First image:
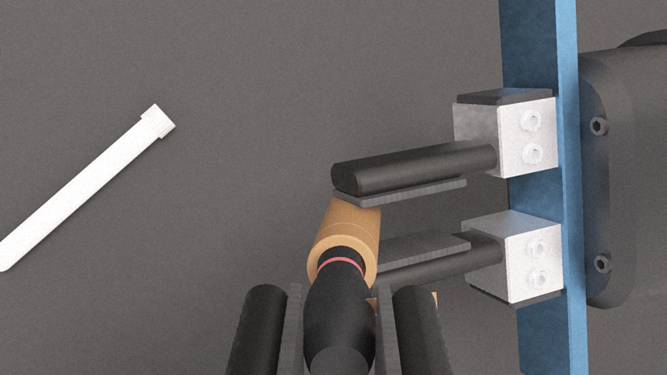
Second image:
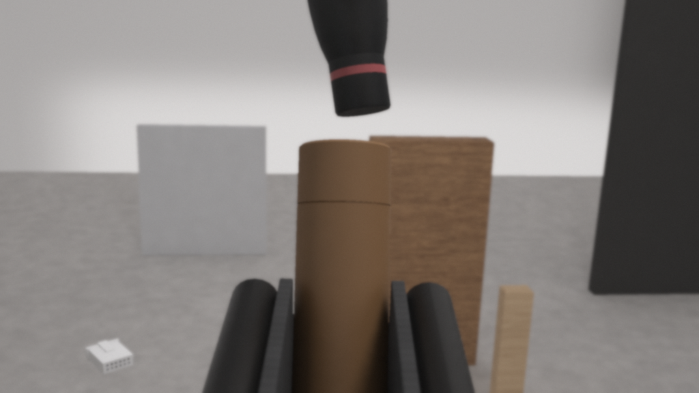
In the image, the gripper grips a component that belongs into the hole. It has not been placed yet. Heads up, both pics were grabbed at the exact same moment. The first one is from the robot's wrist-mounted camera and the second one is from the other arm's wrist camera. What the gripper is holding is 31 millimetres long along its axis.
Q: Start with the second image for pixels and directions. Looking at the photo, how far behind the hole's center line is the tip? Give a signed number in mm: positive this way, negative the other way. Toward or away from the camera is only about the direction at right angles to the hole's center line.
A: -0.3
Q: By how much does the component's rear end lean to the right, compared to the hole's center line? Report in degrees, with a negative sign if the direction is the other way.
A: -9
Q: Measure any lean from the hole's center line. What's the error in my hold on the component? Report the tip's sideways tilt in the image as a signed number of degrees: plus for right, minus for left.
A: 9°
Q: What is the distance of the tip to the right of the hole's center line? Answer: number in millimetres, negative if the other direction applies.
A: 2.5
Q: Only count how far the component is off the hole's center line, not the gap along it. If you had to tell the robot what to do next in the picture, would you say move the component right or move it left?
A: I'd say move it left.
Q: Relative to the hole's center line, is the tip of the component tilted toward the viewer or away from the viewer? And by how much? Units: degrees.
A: Away, 4°
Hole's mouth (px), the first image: [341, 268]
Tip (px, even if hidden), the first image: [339, 265]
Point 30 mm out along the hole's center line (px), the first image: [326, 336]
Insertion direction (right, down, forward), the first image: [0.09, -0.22, 0.97]
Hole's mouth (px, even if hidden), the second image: [345, 146]
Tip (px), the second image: [363, 111]
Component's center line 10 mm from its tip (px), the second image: [353, 44]
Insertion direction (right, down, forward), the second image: [-0.02, 1.00, -0.09]
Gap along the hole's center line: 5.1 mm
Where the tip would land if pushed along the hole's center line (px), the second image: [362, 146]
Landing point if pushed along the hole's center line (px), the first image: [341, 256]
